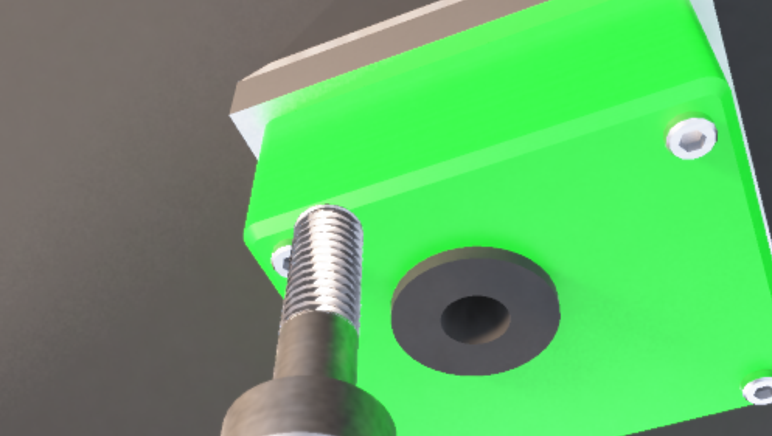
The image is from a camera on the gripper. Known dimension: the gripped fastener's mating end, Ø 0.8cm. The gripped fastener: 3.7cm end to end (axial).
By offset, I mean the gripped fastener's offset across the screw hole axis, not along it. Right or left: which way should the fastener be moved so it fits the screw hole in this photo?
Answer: right

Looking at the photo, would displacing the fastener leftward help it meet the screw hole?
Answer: No

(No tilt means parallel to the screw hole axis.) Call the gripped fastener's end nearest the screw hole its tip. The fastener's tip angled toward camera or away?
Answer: away

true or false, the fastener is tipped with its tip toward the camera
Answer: false

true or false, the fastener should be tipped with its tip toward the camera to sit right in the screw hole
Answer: true

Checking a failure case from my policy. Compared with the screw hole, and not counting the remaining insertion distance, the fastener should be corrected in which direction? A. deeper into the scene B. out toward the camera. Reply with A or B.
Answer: A

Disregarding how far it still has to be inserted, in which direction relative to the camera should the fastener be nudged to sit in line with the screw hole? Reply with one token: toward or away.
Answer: away
